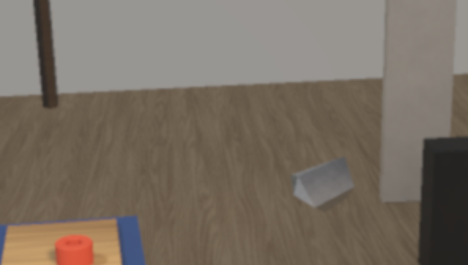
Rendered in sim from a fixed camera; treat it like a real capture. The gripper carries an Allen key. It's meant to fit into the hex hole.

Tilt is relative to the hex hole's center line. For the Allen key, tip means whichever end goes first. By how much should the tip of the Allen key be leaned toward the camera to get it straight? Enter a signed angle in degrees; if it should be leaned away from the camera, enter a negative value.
7°

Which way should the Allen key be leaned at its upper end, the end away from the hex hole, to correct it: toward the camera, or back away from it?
Back away from it

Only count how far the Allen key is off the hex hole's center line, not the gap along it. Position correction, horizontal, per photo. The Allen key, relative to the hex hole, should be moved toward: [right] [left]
Right

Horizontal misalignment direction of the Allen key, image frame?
left

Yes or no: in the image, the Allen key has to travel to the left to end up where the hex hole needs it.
No
